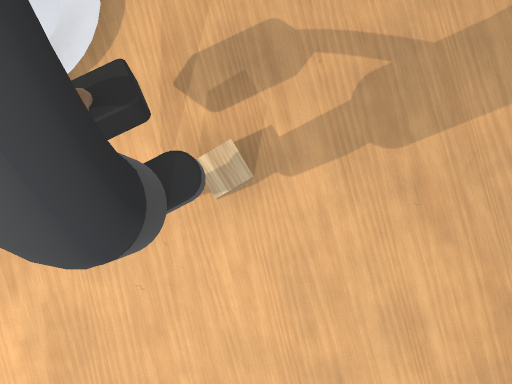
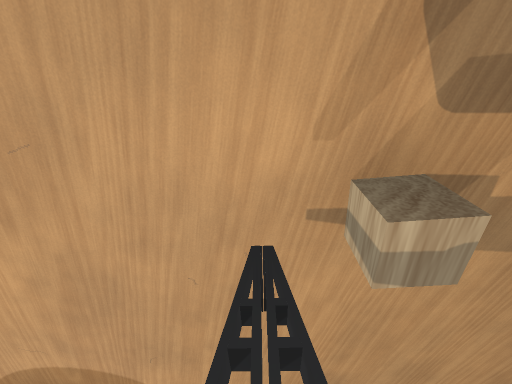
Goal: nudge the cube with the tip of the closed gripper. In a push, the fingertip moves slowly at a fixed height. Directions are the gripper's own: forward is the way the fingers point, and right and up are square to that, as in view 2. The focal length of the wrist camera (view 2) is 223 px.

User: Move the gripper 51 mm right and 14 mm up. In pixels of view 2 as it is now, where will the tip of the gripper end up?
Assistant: (412, 217)

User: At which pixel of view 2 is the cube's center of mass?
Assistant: (400, 228)

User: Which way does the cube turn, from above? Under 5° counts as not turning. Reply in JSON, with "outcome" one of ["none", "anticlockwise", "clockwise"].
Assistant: {"outcome": "clockwise"}

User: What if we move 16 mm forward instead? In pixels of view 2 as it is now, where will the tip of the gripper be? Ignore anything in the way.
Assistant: (261, 224)

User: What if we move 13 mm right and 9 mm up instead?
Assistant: (297, 232)

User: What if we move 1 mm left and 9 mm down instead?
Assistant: (259, 269)
